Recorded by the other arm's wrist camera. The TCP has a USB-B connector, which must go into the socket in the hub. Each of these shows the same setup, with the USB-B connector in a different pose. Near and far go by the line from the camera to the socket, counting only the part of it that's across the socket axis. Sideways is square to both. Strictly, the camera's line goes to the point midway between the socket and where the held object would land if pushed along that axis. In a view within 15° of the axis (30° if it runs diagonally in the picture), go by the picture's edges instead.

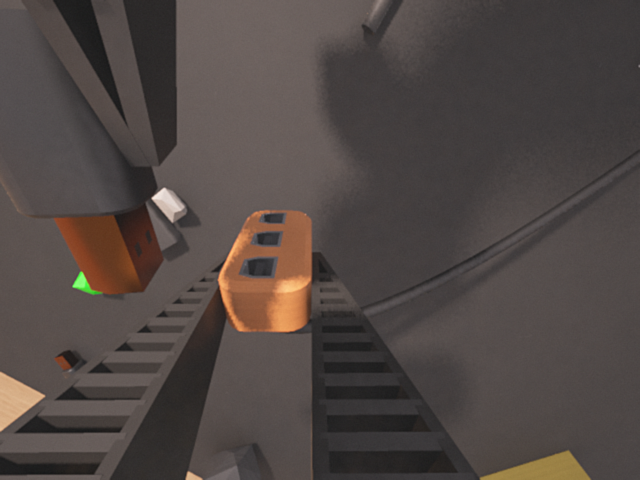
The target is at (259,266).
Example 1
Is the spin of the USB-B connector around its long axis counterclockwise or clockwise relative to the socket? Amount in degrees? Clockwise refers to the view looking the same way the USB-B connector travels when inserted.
Counterclockwise, 7°
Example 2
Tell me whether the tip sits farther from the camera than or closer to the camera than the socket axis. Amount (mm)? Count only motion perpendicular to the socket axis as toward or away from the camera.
Closer, 19.6 mm
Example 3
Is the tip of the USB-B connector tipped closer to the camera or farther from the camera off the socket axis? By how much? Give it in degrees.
0°
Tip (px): (129,277)
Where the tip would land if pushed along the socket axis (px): (162,353)

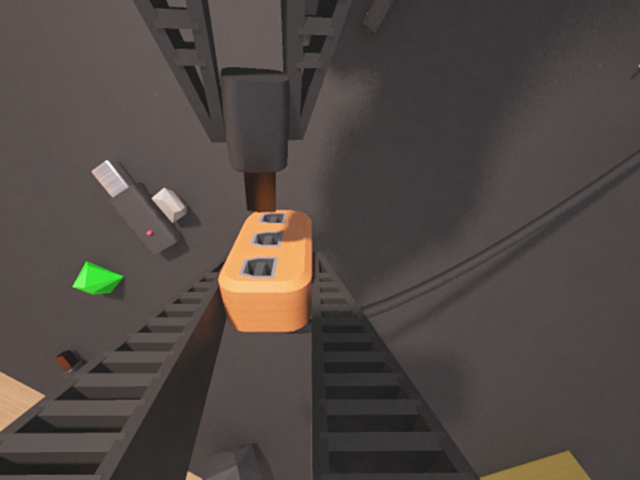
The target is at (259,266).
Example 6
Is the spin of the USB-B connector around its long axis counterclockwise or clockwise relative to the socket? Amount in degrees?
Counterclockwise, 12°
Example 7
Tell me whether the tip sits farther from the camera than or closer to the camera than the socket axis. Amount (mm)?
Farther, 7.0 mm
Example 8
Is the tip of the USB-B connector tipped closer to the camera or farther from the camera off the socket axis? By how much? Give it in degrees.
Farther, 13°
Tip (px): (260,204)
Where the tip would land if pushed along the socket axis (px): (265,252)

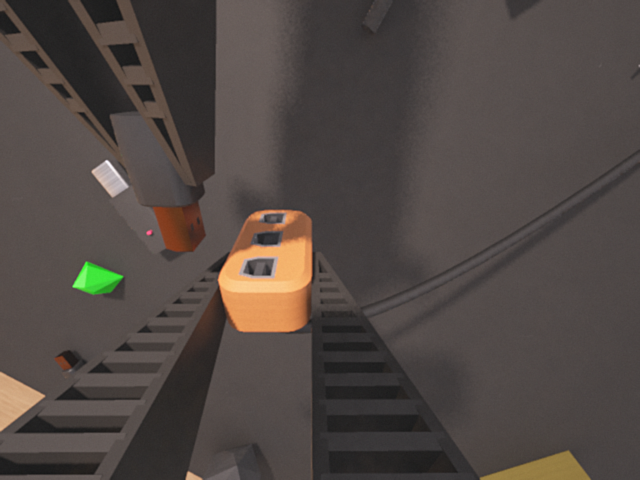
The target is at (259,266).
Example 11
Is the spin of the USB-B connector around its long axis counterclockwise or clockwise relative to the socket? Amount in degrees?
Clockwise, 2°
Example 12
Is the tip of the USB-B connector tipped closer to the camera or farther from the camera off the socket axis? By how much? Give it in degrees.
0°
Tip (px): (186,243)
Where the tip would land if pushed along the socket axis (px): (192,267)

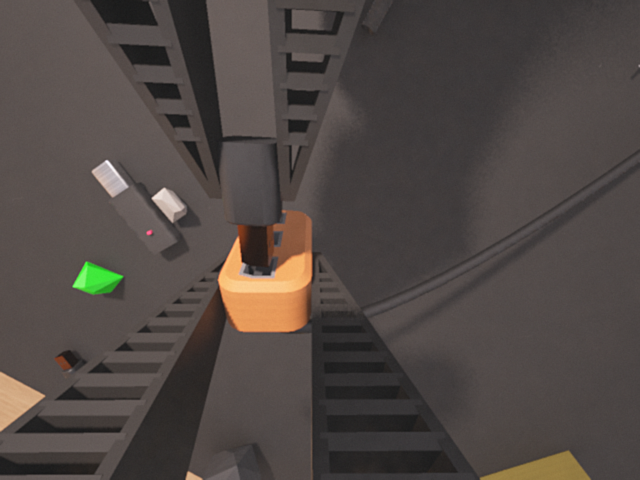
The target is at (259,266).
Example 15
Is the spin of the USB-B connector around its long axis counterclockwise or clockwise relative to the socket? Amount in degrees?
Clockwise, 3°
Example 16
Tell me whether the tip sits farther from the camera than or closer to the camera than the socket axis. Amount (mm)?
0.0 mm
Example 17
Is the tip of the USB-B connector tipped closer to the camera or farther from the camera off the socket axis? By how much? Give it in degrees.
Closer, 1°
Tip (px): (257,258)
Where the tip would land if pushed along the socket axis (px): (258,266)

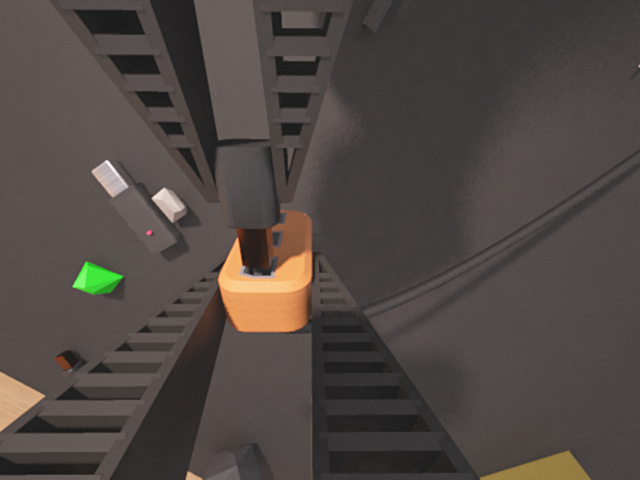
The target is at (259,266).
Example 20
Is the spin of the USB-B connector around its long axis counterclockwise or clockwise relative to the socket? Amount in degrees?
0°
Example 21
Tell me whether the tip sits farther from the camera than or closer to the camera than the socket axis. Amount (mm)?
0.0 mm
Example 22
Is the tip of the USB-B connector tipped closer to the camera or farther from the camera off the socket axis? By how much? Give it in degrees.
0°
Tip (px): (258,260)
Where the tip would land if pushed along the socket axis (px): (259,266)

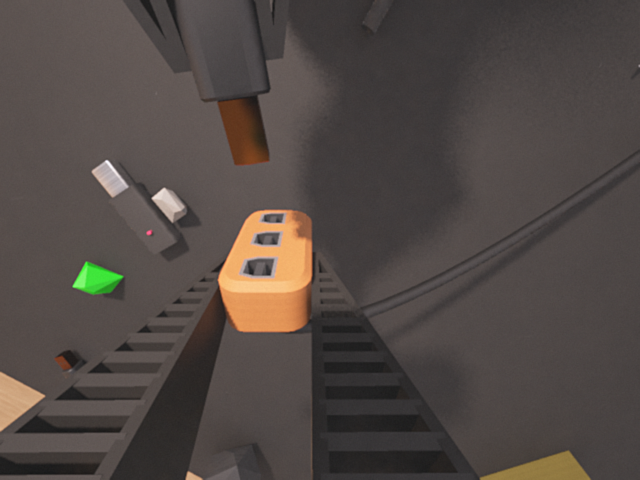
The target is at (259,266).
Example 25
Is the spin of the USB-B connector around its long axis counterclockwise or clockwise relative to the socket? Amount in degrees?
Counterclockwise, 8°
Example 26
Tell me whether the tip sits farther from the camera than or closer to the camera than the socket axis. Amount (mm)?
Closer, 0.4 mm
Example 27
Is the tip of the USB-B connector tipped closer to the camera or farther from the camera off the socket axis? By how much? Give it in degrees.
0°
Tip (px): (253,159)
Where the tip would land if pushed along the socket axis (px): (264,266)

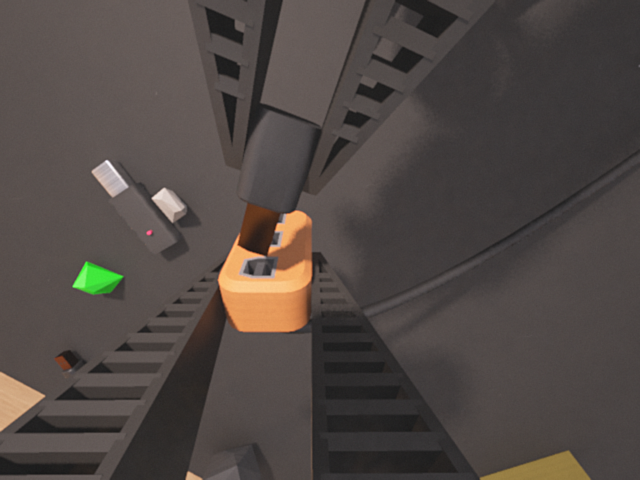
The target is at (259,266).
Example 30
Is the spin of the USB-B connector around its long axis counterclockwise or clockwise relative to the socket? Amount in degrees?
0°
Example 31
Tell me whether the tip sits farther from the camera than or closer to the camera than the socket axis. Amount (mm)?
Closer, 3.6 mm
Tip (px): (254,244)
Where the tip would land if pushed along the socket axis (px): (258,274)
